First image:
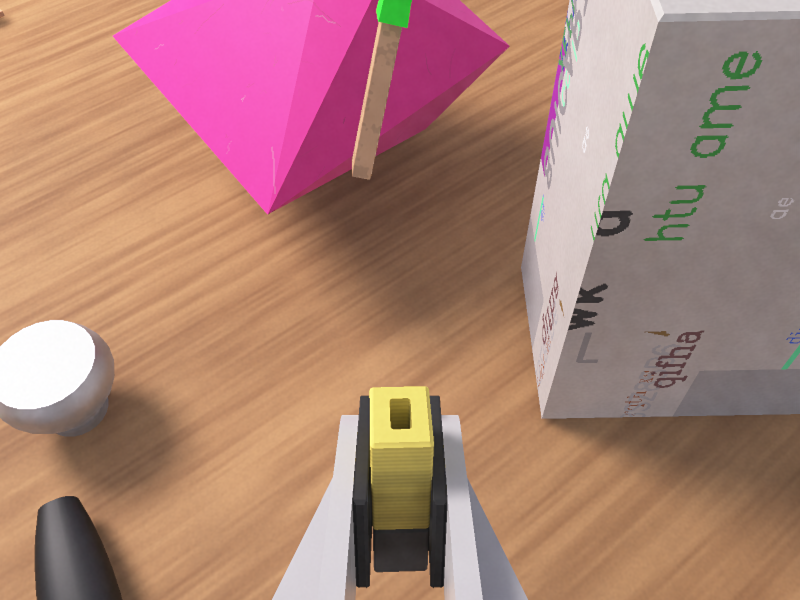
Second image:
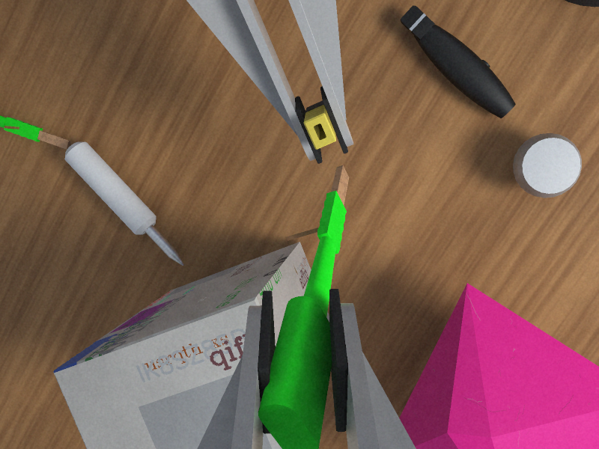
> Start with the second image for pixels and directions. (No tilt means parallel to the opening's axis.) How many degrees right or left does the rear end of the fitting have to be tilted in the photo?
7° right.

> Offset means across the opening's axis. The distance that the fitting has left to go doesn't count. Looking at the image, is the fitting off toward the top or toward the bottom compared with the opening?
It's off toward the bottom of the image.

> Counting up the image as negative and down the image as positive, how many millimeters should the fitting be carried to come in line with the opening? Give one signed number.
-4.2 mm

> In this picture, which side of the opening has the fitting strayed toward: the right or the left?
It has strayed toward the right.

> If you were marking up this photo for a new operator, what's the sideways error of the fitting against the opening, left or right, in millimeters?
Right, 5.8 mm

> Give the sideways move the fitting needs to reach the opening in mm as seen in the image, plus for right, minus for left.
-5.8 mm

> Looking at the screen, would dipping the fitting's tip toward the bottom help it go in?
Yes

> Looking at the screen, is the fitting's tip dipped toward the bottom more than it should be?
No

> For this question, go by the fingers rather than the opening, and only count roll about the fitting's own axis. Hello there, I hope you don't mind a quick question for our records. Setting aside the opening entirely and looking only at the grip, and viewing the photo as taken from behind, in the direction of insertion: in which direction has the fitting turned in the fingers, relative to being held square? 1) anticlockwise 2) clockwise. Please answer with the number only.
1
